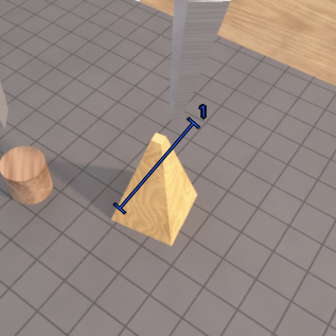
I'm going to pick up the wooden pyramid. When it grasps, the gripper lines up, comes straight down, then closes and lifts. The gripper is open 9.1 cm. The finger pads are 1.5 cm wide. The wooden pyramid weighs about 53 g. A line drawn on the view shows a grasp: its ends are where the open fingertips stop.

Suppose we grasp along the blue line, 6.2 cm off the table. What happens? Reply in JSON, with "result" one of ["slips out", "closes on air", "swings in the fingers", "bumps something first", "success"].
{"result": "success"}
